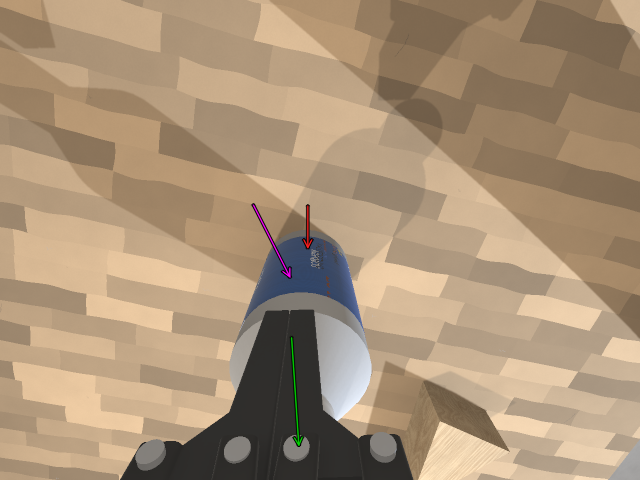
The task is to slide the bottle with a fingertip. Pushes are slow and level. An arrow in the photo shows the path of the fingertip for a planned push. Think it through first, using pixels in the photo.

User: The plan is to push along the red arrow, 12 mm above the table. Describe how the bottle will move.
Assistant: Center of mass: [304, 315]
Path: [307, 205] to [307, 247]
The push is 12 mm up, and the edge of the base is 32 mm past the center of mass.
Tipping takes table friction over about 2.7, and most tables have less.
Answer: It slides along, and stays upright.
